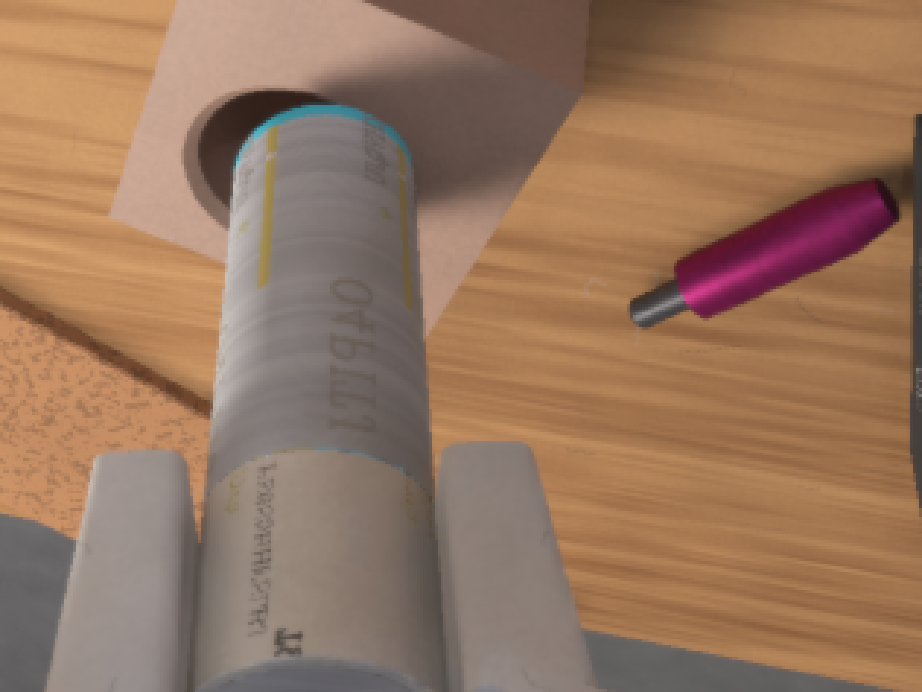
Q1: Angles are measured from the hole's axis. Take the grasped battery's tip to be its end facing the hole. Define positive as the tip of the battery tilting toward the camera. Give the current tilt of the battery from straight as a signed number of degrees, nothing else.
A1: -3.1
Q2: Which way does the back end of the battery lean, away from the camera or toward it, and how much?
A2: Toward the camera, 3.1 degrees.
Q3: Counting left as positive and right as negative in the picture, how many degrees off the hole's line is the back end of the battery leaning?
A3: -9.5°
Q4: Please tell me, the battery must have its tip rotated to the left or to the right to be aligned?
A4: To the right.
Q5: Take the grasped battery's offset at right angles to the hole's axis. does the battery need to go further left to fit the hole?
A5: yes
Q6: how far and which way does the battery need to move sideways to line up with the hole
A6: 4.6 mm left
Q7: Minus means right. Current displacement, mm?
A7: -4.6 mm
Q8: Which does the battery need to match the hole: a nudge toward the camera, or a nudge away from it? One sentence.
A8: It needs a nudge away from the camera.
